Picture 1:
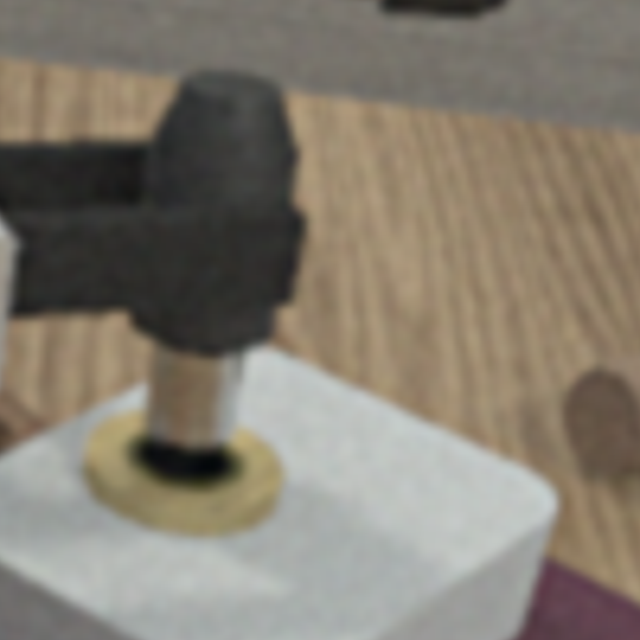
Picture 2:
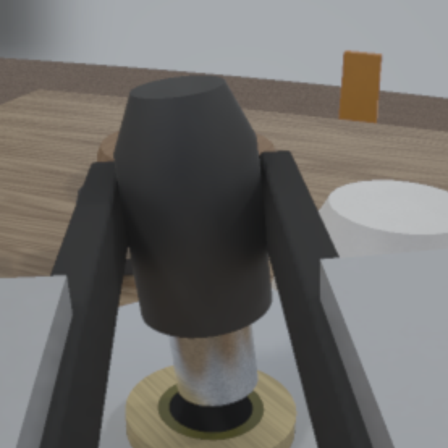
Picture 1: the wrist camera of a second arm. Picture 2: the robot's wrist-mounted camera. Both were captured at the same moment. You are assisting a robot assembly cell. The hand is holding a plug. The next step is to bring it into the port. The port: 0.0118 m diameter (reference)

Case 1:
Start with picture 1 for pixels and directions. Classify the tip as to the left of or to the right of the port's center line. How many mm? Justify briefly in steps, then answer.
Tip at [187, 439], port at [184, 458]
Gap along the axis ≈ 3.4 mm
Pushed straight in, it lands at [182, 463]
Its miss has a component of 1.7 px to the left
Scale that way ≈ 8.43 px/mm
Offset = 1.7 / 8.43 = 0.2 mm
=> 0.2 mm left

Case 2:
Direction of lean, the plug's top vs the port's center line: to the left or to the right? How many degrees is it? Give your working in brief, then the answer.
Tip at [187, 439]
30 mm back along its center line: [218, 192]
If it were straight, that would be at [233, 206]
The difference has a component of 17.7 px to the left
At about 8.99 px/mm, that's 17.7 / 8.99 = 2.0 mm
Its top leans asin(2.0 / 30) = 4° that way, so its tip points to the right
=> 4° left

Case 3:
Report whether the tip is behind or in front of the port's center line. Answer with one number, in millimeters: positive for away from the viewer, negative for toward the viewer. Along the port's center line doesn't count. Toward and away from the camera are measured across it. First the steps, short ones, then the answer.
Picture 1: tip at [187, 439], port at [184, 458]
Picture 2: tip at [219, 390], port at [210, 407]
Let g be the gap along the axis, d the offset away from picture 1's camera, and s the offset to the right in picture 1
s ≈ -0.2 mm
In picture 1 it looks 2.3 mm out along the axis: 0.87 g + 0.5 d = 2.3
In picture 2 it looks 1.0 mm across the axis (right is positive): -0.91 d + 0.41 s = 1.0
Solving: g = 3.3 mm, d = -1.2 mm
=> -1.2

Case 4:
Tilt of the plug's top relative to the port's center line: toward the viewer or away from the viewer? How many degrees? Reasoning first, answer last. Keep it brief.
Tip at [187, 439]
30 mm back along its center line: [218, 192]
If it were straight, that would be at [233, 206]
The difference has a component of 14.1 px away from the viewer
At about 3.74 px/mm, that's 14.1 / 3.74 = 3.8 mm
Its top leans asin(3.8 / 30) = 7° that way, so its tip points toward the viewer
=> 7° away

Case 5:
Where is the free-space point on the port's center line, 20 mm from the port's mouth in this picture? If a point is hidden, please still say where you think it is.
[214, 309]

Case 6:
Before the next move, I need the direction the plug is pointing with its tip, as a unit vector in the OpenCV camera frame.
[-0.06, 0.87, 0.48]

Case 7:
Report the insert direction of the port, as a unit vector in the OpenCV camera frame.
[-0.10, 0.80, 0.60]

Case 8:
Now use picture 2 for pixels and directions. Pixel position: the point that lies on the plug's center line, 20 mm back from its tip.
[200, 261]

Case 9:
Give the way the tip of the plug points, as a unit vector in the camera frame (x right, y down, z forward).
[0.10, 0.94, 0.33]

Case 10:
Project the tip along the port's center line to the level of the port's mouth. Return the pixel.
[218, 410]

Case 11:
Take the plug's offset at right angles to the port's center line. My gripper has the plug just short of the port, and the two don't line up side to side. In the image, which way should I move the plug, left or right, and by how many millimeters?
Left, 1.0 mm
